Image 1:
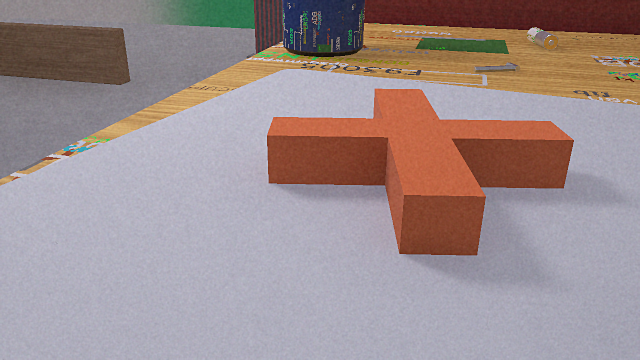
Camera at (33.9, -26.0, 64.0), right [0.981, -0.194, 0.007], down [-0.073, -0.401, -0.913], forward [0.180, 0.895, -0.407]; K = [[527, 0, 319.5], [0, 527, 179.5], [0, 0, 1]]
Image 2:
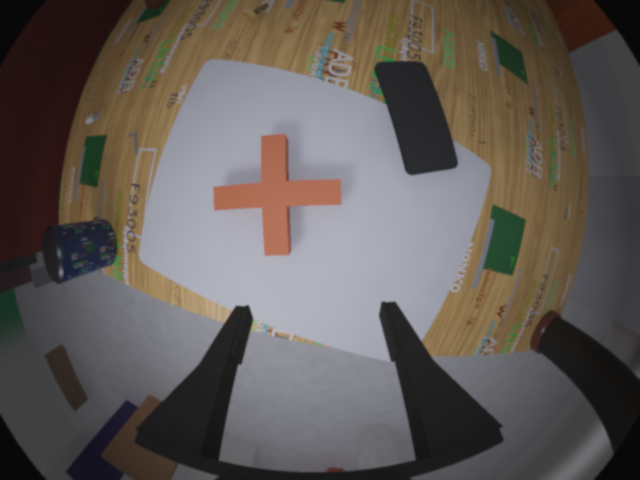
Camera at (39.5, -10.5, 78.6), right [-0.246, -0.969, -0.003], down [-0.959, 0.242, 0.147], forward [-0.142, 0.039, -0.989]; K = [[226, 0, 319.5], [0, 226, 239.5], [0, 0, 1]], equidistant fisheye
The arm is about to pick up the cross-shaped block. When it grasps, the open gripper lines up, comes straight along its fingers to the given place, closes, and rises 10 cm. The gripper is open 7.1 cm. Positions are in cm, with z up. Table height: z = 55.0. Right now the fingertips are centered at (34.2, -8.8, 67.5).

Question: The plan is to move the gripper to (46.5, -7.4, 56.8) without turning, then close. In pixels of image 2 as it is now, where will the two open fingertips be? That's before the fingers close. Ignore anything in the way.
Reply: (238, 151) and (308, 144)

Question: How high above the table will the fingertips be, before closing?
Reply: 1.8 cm

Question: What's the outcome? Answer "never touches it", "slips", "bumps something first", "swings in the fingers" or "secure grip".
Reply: secure grip

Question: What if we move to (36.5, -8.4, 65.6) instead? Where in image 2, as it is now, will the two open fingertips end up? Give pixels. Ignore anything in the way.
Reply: (243, 265) and (359, 262)

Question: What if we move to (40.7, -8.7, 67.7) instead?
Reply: (212, 199) and (351, 190)

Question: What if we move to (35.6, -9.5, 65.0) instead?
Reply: (265, 273) and (376, 269)

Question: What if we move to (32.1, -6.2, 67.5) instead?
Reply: (226, 347) and (341, 350)
